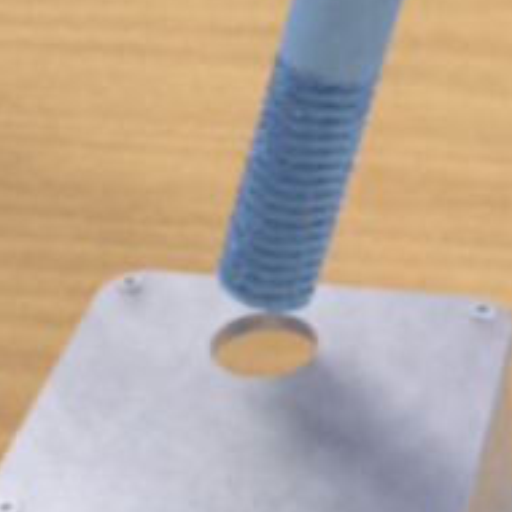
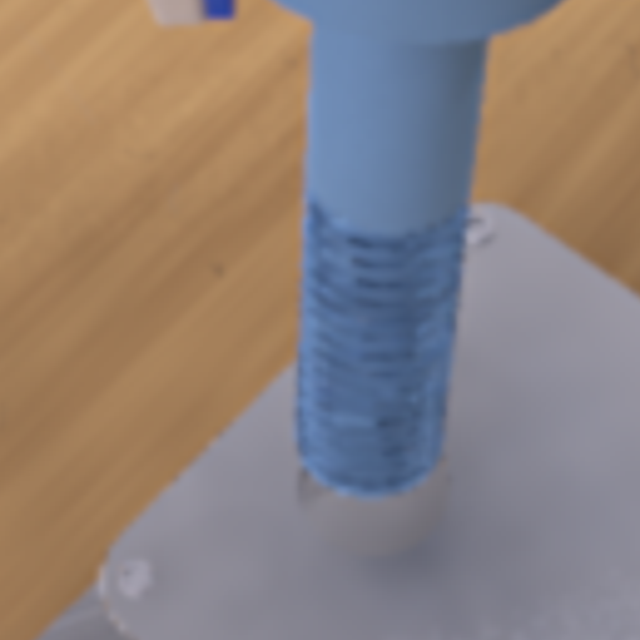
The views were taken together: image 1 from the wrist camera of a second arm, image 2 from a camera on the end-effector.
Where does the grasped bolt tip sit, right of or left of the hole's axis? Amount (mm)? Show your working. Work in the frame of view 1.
Tip at (263, 285), hole at (263, 344)
Gap along the axis ≈ 10.6 mm
Pushed straight in, it lands at (269, 341)
Its miss has a component of 6.2 px right
Scale that way ≈ 6.37 px/mm
Offset = 6.2 / 6.37 = 1.0 mm
Final answer: Right, 1.0 mm
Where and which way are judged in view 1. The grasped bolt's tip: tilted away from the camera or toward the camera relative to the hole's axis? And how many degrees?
Toward, 1°
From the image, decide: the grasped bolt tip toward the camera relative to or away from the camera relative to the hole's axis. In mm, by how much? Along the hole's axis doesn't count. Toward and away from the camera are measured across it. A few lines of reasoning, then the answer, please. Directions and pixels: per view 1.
View 1: tip at (263, 285), hole at (263, 344)
View 2: tip at (367, 444), hole at (374, 485)
Let g be the gap along the axis, d the offset away from view 1's camera, and s the offset to the right in view 1
s ≈ 1.0 mm
In view 1 it looks 8.9 mm out along the axis: 0.81 g + 0.58 d = 8.9
In view 2 it looks 0.2 mm across the axis (right is positive): -0.83 d + 0.55 s = 0.2
Solving: g = 10.7 mm, d = 0.4 mm
Final answer: Away, 0.4 mm
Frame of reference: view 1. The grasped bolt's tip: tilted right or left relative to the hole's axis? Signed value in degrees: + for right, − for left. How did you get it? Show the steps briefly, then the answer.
Tip at (263, 285)
30 mm back along its center line: (311, 118)
If it were straight, that would be at (245, 118)
The difference has a component of 66.2 px right
At about 6.75 px/mm, that's 66.2 / 6.75 = 9.8 mm
Its top leans asin(9.8 / 30) = 19° that way, so its tip points left
Final answer: -19
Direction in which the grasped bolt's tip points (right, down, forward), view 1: [-0.22, 0.87, 0.44]
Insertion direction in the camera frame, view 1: [0.11, 0.88, 0.47]
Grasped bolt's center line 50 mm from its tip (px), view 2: (395, 96)
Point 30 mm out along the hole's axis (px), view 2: (354, 386)
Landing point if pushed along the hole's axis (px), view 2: (374, 476)
